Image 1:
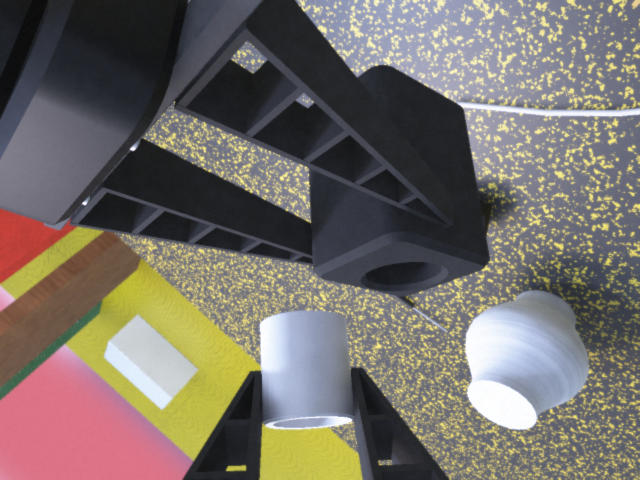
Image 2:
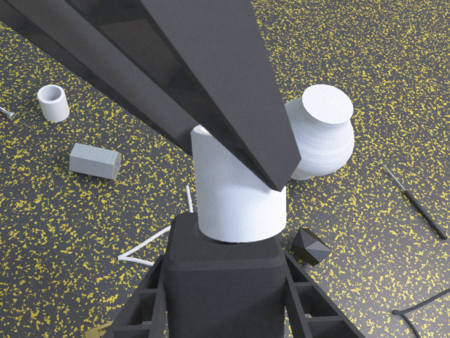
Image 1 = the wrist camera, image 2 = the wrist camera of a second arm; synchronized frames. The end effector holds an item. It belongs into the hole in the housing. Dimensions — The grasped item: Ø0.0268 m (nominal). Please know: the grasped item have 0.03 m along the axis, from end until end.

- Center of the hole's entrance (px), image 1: (404, 277)
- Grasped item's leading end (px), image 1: (303, 323)
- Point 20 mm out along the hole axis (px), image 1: (409, 329)
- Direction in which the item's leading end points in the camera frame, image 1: [-0.06, -0.91, 0.41]
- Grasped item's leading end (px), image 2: (242, 221)
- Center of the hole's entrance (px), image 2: (229, 227)
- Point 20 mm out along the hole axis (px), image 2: (229, 184)
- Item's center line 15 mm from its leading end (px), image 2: (239, 175)
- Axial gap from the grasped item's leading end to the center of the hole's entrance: 23.6 mm
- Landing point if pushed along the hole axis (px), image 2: (242, 288)
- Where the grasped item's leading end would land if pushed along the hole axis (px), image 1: (300, 253)

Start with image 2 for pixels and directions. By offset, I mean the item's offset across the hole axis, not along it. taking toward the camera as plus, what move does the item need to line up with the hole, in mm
-47.4 mm

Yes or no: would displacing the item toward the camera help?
No

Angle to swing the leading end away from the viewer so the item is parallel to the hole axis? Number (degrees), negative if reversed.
-1

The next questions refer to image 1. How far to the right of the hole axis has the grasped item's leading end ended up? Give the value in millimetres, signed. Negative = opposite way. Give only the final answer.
-35.3

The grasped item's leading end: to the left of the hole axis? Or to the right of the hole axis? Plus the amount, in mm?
Left, 35.3 mm

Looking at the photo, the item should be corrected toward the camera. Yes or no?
No
